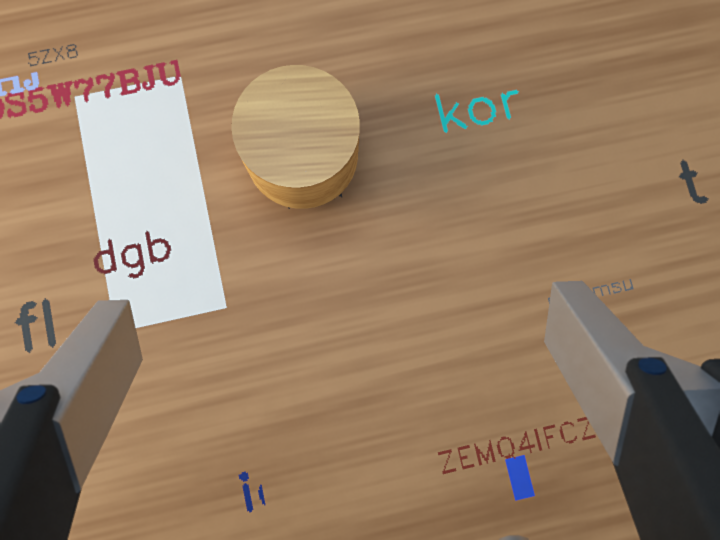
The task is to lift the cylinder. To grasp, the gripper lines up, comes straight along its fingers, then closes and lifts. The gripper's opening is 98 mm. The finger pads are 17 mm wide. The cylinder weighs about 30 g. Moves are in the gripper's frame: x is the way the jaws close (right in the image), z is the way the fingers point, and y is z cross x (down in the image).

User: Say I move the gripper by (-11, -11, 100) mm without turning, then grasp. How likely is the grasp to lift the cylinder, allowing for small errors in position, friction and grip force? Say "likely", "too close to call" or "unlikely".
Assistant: likely

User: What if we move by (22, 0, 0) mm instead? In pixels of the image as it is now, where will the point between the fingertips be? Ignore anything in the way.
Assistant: (437, 318)

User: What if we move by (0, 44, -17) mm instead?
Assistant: (351, 510)

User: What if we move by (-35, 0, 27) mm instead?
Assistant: (214, 275)

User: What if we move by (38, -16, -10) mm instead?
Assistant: (519, 276)

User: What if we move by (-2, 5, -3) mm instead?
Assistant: (335, 348)

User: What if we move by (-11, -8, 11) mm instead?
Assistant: (297, 272)

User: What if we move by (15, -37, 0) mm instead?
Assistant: (409, 172)
